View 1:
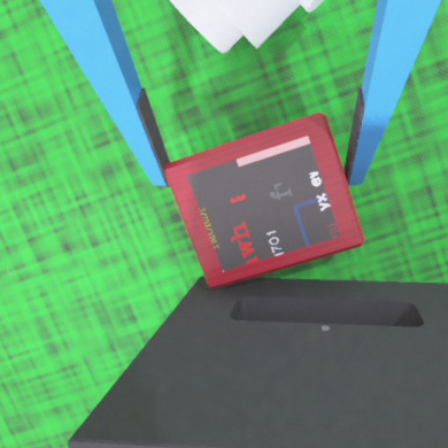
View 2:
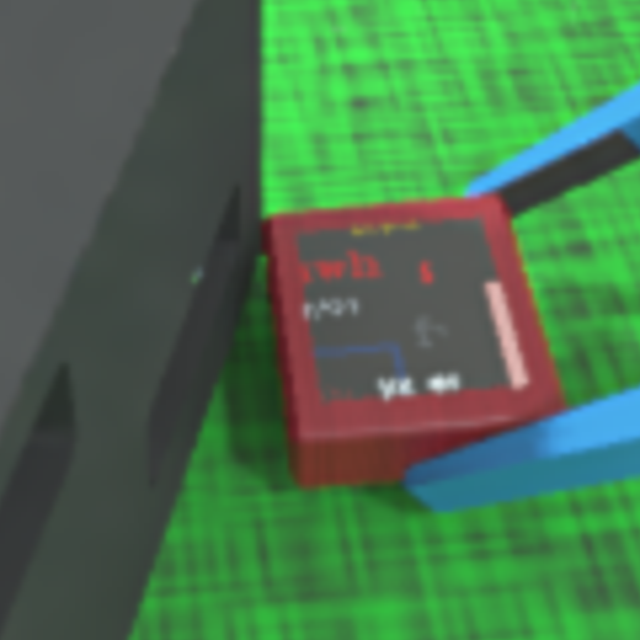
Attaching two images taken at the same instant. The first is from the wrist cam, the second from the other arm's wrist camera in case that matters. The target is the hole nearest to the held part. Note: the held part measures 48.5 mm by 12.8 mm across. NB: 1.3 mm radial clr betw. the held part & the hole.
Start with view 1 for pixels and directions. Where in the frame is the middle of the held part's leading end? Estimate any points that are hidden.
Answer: (287,262)
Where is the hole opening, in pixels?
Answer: (325,310)
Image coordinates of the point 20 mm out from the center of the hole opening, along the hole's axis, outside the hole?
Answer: (326,240)
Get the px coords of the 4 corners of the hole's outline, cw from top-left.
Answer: (238,296), (413,302), (426,327), (227,320)
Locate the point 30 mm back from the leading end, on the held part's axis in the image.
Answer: (255,169)
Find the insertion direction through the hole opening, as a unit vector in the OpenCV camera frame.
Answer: [0.00, 0.98, 0.17]
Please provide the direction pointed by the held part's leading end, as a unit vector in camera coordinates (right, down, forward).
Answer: [0.31, 0.93, 0.17]
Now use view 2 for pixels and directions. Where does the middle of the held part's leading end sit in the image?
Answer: (275,344)
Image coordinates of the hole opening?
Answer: (196,327)
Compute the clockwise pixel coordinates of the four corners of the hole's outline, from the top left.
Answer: (238,174), (239,248), (150,497), (144,425)
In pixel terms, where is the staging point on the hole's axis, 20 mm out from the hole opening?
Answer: (333,351)
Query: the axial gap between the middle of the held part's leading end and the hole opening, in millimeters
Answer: 9 mm
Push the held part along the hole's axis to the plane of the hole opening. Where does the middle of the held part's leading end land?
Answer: (218,334)
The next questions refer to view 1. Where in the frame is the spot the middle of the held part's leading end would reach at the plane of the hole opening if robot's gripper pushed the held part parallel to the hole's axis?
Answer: (287,290)
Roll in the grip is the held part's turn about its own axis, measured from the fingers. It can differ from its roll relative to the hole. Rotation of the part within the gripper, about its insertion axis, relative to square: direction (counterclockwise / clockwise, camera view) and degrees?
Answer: clockwise, 5°
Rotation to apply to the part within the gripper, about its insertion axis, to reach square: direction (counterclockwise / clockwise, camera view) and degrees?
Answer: counterclockwise, 5°
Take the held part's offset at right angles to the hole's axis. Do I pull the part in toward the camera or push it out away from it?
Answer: Pull it in toward the camera, 14 mm.
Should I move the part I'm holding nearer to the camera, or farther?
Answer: I should move it nearer.
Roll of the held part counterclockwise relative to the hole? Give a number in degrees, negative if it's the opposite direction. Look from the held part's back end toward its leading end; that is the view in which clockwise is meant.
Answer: 1
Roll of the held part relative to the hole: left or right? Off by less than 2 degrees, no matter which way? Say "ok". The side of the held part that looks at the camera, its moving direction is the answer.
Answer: ok
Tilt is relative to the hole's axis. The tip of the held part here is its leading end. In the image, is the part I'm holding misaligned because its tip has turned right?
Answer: Yes
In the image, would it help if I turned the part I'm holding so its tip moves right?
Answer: No
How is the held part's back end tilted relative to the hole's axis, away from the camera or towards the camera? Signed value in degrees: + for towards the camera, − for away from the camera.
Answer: 1
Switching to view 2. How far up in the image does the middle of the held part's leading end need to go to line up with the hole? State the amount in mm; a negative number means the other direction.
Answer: 0
